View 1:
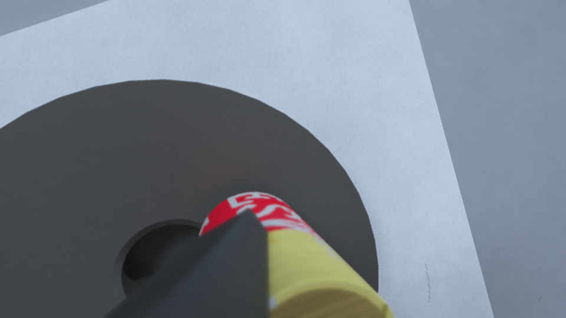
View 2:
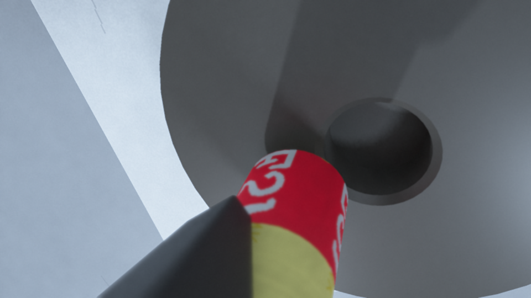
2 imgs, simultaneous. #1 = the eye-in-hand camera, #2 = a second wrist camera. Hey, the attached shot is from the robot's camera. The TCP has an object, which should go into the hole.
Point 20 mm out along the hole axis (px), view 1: (178, 316)
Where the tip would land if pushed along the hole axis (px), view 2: (301, 178)
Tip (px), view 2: (296, 193)
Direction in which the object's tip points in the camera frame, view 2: [0.26, -0.47, 0.84]
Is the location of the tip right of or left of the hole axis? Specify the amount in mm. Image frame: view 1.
Right, 20 mm
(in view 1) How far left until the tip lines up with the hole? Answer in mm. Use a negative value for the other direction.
20
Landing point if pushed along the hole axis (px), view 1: (245, 233)
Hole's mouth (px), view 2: (375, 155)
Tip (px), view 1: (250, 242)
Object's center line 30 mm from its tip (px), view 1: (282, 300)
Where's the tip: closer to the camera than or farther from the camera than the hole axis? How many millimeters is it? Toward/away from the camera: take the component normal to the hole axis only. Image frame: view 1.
Closer, 6 mm
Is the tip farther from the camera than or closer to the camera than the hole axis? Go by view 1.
Closer
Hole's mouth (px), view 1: (175, 276)
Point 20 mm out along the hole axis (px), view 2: (372, 201)
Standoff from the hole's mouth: 7 mm
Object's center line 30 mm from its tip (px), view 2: (266, 280)
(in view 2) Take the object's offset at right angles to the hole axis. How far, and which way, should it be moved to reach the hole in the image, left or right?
17 mm right
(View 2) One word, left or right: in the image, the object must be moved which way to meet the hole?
right
